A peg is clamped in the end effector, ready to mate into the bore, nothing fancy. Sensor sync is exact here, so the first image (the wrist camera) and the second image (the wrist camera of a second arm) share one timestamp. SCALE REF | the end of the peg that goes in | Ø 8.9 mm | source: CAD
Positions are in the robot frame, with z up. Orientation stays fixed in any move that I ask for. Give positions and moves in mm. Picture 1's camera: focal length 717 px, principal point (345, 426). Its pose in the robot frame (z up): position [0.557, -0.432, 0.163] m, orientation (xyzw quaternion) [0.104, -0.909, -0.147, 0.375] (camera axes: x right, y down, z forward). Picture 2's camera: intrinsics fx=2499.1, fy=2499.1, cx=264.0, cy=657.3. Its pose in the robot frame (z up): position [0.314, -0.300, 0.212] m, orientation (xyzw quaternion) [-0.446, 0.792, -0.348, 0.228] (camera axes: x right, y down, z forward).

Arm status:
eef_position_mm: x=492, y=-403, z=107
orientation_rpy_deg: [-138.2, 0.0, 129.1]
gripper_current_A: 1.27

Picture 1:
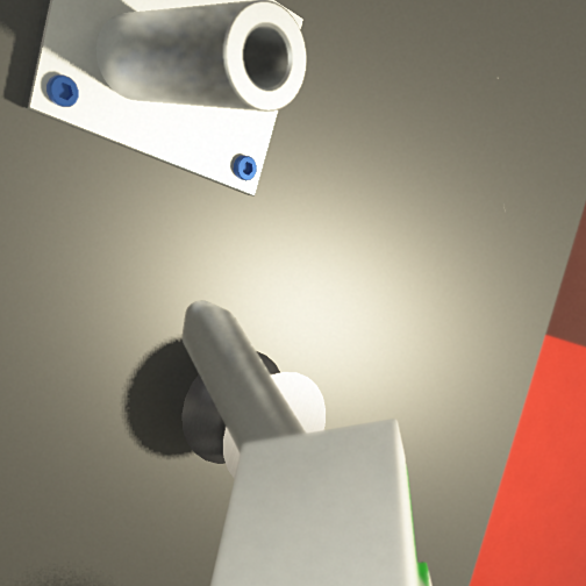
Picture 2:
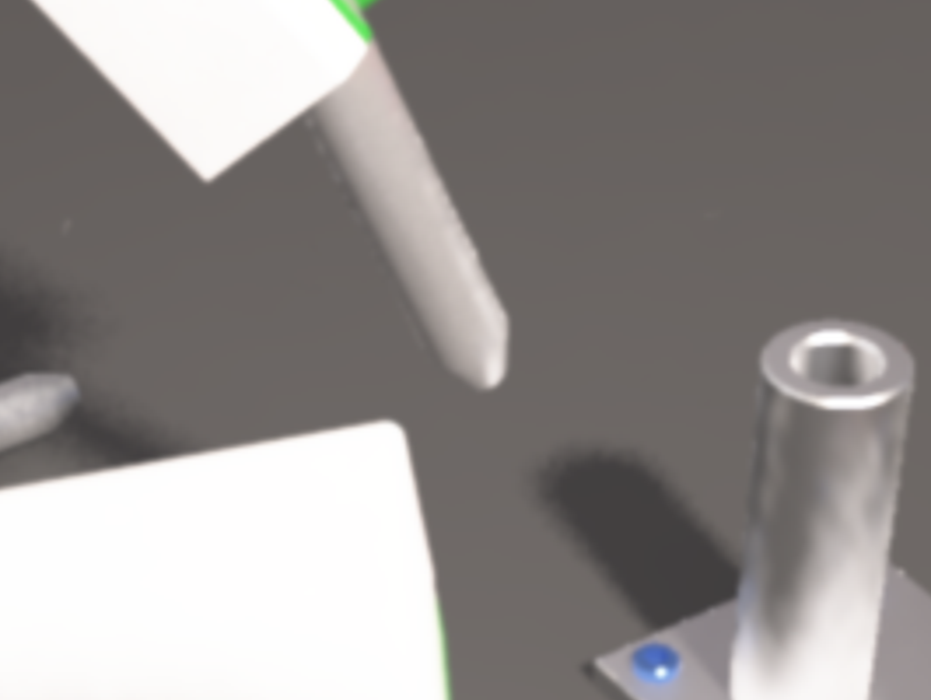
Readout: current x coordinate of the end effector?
492 mm
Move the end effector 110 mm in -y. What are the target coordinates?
x=492, y=-513, z=107
